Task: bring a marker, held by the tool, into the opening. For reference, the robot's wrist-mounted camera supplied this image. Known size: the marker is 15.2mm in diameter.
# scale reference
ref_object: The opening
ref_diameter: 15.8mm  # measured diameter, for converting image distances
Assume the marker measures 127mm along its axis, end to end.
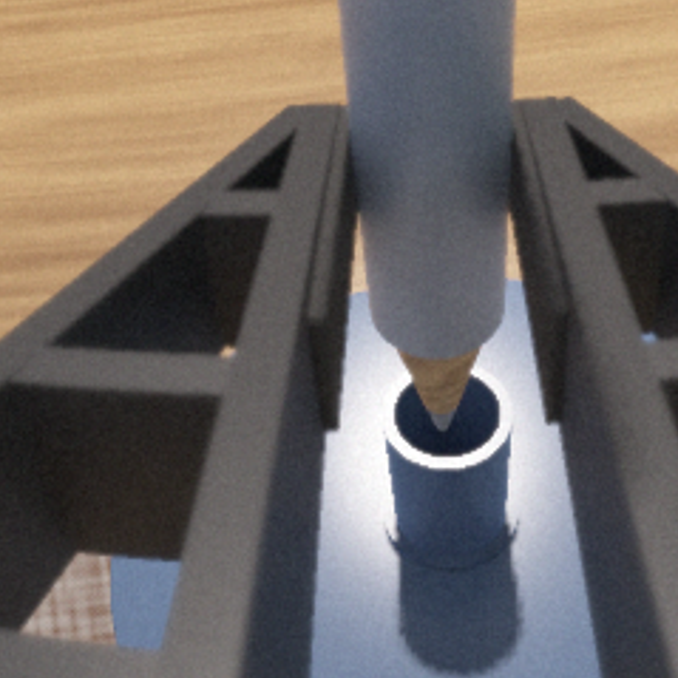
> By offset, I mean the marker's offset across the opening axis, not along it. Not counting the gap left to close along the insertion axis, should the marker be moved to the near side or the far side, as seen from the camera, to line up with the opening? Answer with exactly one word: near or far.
far

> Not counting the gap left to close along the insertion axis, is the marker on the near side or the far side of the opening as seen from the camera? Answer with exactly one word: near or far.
near

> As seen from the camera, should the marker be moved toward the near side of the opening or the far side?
far

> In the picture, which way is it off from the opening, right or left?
left

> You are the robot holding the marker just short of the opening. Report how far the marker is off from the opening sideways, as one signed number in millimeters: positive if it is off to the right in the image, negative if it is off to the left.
-0.7 mm
